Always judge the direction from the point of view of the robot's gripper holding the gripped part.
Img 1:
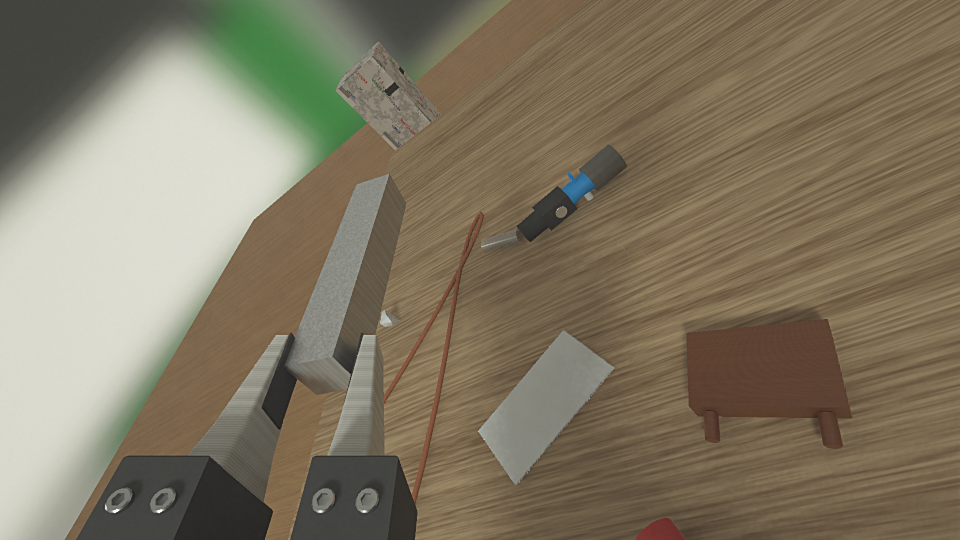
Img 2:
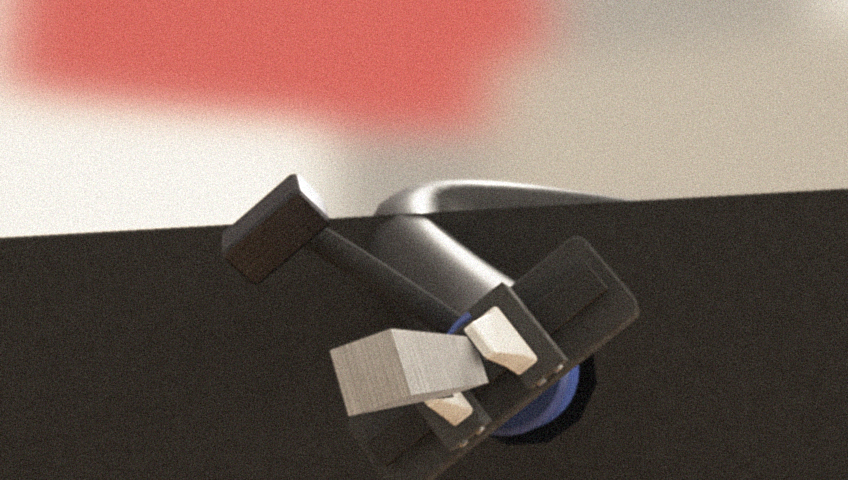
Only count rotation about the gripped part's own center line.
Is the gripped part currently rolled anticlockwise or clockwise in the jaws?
Anticlockwise
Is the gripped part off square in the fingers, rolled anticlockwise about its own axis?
Yes
